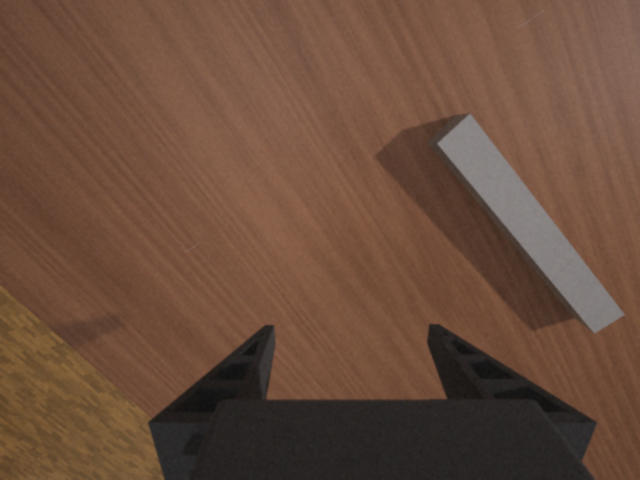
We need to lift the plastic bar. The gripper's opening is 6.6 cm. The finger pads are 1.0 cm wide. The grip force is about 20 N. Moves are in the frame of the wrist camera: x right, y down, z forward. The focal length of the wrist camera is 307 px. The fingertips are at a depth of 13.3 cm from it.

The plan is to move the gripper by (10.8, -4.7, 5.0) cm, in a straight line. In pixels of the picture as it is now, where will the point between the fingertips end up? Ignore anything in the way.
(523, 229)

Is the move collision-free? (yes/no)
yes

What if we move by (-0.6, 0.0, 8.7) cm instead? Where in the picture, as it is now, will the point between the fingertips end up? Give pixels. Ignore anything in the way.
(330, 296)

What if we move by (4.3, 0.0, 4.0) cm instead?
(420, 312)
